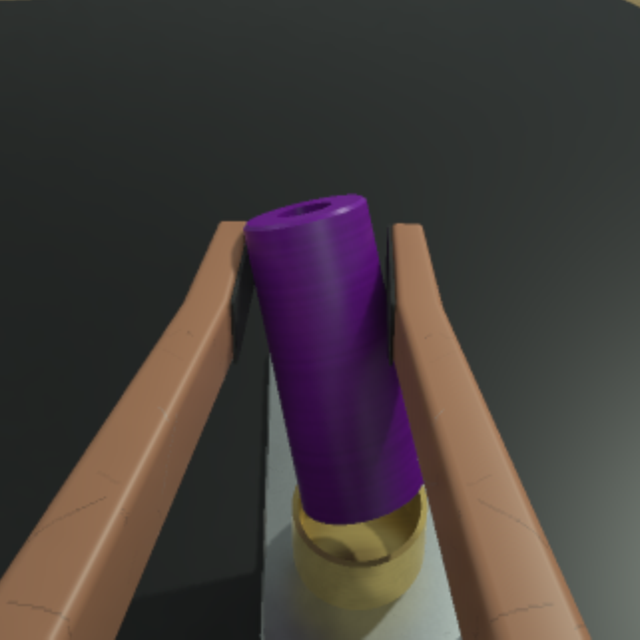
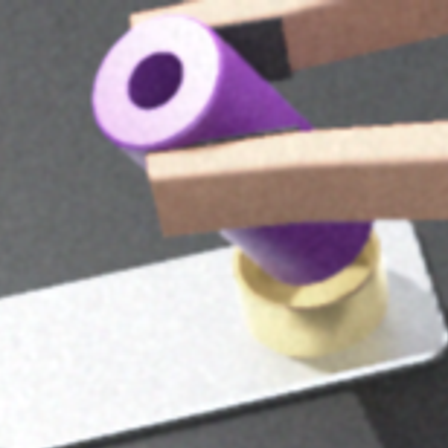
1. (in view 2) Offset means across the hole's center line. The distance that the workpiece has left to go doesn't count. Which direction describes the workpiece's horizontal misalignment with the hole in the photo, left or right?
Right
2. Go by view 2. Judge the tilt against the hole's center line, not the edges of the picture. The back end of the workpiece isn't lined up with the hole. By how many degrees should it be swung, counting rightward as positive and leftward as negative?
+23°
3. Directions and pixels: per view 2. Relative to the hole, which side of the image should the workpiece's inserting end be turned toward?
Left
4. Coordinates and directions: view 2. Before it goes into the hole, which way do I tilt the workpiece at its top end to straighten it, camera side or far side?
Far side
